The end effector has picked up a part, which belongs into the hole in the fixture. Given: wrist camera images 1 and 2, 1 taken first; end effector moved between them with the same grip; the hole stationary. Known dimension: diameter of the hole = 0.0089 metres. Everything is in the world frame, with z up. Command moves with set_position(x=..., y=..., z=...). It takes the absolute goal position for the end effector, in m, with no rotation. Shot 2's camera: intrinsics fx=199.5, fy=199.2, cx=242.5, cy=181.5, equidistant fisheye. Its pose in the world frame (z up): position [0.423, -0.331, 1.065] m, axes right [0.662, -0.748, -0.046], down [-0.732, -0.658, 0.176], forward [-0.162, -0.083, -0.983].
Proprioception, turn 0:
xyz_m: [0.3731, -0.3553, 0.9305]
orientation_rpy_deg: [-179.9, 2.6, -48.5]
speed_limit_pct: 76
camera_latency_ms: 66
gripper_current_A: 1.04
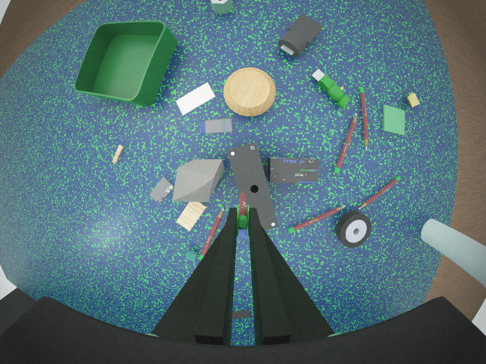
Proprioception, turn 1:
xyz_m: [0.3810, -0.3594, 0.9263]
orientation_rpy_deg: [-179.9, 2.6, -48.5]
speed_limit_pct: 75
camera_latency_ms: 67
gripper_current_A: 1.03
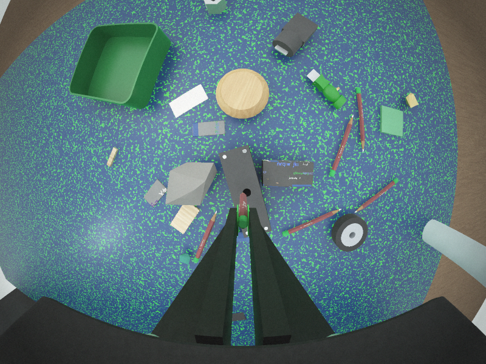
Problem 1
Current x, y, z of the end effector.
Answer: [0.3810, -0.3594, 0.9263]
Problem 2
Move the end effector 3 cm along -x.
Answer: set_position(x=0.3510, y=-0.3594, z=0.9263)
